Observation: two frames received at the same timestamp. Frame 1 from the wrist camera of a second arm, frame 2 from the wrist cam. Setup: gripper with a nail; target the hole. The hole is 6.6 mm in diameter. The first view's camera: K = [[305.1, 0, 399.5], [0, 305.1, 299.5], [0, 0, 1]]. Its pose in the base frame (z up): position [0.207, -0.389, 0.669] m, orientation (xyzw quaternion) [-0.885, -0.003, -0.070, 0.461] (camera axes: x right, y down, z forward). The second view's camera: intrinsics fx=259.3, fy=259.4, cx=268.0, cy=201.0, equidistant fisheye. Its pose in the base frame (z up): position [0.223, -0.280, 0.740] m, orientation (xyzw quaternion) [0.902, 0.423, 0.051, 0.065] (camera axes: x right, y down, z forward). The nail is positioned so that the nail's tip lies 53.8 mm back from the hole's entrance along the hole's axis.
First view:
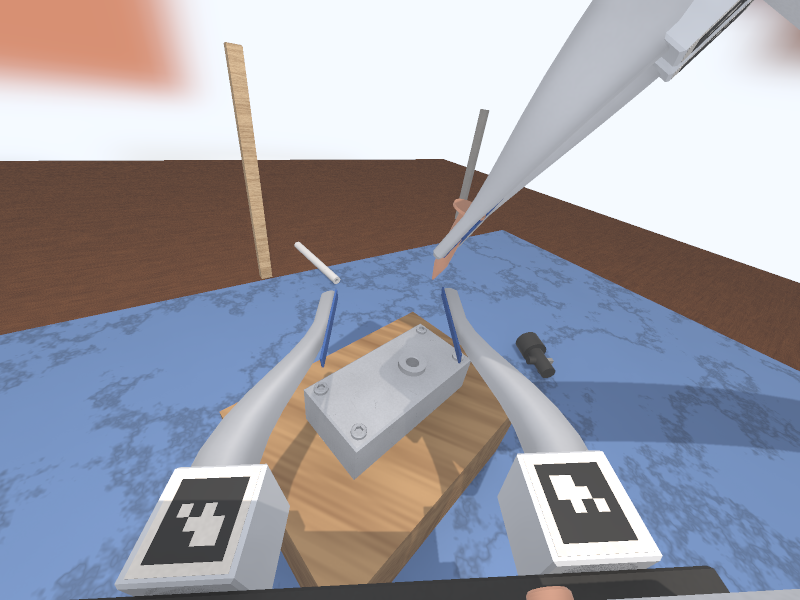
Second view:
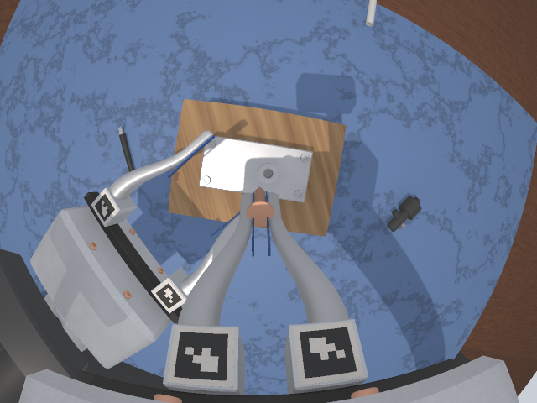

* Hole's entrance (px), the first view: (412, 361)
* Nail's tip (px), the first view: (432, 278)
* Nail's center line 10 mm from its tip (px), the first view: (443, 258)
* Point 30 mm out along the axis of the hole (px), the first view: (422, 315)
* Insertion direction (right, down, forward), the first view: [-0.13, 0.81, 0.57]
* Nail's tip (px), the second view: (259, 187)
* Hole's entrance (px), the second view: (268, 173)
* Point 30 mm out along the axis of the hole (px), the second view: (270, 176)
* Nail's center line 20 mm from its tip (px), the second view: (260, 203)
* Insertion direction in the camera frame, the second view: [-0.04, -0.16, 0.99]
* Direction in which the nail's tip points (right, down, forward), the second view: [-0.04, -0.40, 0.92]
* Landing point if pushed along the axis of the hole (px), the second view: (259, 179)
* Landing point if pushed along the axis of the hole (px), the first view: (412, 372)

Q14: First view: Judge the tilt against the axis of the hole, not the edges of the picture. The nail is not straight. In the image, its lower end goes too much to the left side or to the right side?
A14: left

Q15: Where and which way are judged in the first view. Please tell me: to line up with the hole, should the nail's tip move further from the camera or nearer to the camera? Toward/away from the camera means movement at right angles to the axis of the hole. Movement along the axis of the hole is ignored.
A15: Further

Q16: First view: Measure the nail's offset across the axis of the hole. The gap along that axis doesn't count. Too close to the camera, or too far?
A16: Too close.
